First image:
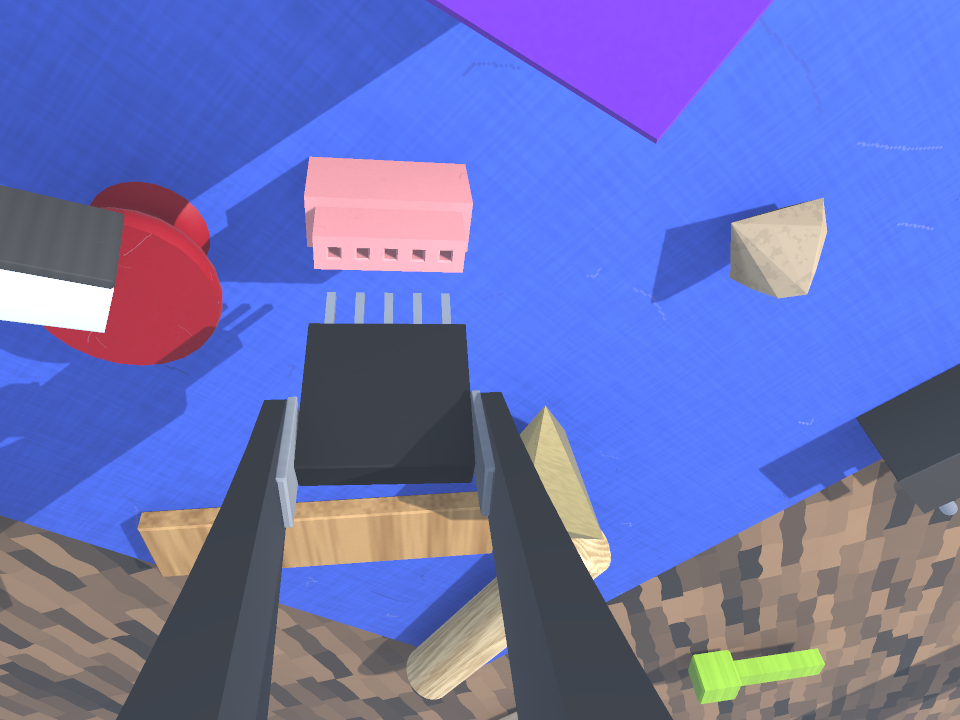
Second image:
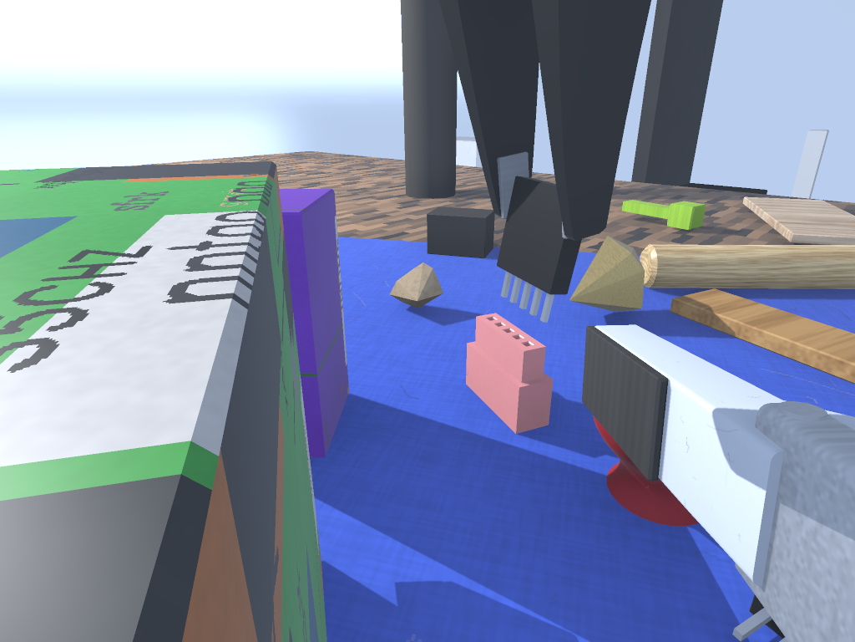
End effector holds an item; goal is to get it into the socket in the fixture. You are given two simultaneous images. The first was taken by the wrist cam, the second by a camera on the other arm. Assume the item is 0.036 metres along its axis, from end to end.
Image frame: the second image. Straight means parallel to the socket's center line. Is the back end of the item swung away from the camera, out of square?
Yes
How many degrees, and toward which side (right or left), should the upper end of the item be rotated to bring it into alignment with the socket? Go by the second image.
9° to the left
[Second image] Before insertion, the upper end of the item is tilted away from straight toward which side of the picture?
Right
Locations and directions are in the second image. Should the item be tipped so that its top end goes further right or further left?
left
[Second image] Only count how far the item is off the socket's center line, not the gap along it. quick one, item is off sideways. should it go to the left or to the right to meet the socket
to the left
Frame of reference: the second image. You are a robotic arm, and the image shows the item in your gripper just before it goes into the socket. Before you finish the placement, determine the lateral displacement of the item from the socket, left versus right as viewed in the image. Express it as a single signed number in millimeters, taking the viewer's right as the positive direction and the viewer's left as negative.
+4 mm
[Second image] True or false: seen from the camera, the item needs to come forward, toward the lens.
True
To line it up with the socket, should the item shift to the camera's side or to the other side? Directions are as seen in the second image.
the camera's side
